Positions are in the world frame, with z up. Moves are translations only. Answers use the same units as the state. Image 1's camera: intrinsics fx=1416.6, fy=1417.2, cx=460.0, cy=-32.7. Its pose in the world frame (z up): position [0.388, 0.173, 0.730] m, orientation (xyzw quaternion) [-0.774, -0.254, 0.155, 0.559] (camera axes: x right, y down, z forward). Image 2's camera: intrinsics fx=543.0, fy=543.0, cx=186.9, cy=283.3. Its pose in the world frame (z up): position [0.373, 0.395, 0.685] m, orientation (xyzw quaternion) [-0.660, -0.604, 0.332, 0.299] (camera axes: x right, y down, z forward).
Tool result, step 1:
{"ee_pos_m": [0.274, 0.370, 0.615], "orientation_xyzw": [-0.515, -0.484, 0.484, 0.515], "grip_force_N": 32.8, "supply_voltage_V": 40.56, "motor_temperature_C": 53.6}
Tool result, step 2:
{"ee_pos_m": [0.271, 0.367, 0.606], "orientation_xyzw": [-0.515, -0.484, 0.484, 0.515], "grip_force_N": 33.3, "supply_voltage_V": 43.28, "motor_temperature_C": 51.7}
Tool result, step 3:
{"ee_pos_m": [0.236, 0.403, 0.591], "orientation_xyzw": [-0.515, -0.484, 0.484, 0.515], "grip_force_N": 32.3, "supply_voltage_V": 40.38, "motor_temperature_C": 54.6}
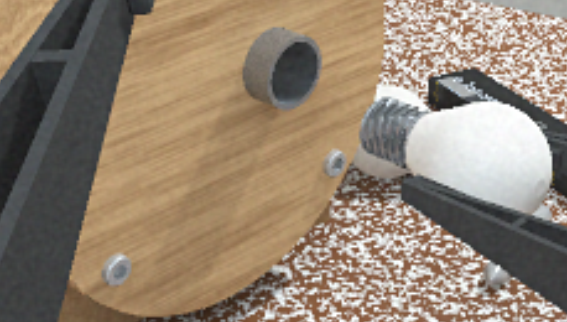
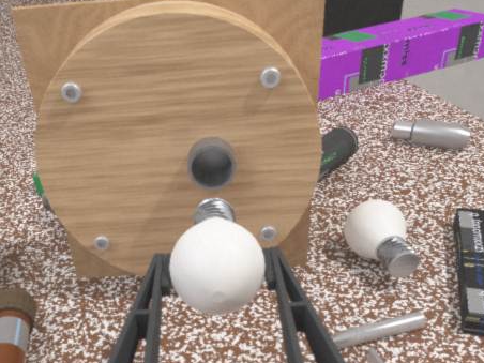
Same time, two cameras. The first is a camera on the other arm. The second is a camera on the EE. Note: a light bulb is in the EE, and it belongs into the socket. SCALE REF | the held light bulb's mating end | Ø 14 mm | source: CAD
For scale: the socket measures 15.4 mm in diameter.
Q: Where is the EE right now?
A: [0.236, 0.403, 0.591]
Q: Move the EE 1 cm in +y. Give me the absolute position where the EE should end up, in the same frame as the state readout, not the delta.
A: [0.236, 0.413, 0.591]
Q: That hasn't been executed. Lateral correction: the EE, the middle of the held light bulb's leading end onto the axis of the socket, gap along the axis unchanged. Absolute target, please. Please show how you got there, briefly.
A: Now at [0.236, 0.403, 0.591]
Move by [0.000, 0.000, 0.005]
x: 0.236 + 0.000 = 0.236
y: 0.403 + 0.000 = 0.403
z: 0.591 + 0.005 = 0.596
=> [0.236, 0.403, 0.596]
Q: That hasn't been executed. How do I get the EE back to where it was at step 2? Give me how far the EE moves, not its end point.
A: [0.035, -0.036, 0.015]
